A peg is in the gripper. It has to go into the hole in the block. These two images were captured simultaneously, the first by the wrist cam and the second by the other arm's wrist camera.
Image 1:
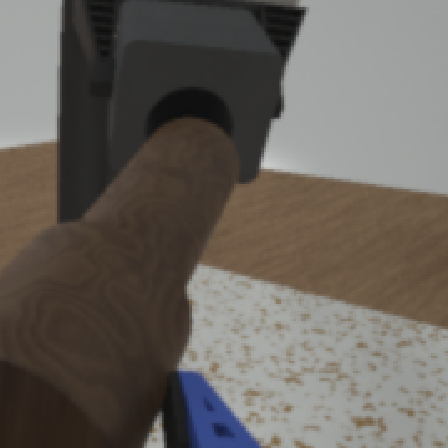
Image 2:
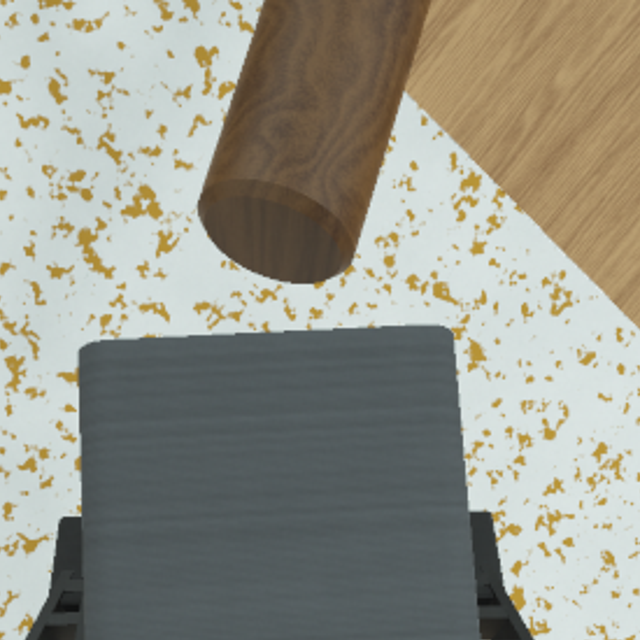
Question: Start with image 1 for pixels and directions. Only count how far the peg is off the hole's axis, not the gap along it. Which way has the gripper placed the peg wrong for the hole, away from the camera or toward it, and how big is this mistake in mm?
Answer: Toward the camera, 1.8 mm.
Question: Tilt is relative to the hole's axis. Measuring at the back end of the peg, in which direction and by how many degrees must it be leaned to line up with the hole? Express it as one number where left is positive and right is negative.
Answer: -18°
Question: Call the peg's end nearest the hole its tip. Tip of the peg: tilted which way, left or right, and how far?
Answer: 18° to the right
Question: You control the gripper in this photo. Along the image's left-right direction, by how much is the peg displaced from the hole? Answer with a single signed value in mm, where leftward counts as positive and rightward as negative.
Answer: +1.4 mm
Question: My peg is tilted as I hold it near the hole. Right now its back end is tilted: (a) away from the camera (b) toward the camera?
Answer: b
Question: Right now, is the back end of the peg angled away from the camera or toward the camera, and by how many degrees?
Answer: Toward the camera, 9 degrees
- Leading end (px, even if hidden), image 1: (192, 162)
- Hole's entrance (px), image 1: (188, 129)
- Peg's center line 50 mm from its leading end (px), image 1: (149, 229)
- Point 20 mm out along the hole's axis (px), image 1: (194, 152)
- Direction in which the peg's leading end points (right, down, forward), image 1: [0.37, -0.44, 0.82]
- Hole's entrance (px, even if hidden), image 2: (270, 402)
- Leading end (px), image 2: (272, 244)
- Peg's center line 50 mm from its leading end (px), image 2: (343, 17)
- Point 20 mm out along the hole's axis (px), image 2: (265, 302)
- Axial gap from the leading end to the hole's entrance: 31.1 mm
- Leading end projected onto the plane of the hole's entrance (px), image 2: (281, 399)
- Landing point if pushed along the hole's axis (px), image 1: (184, 126)
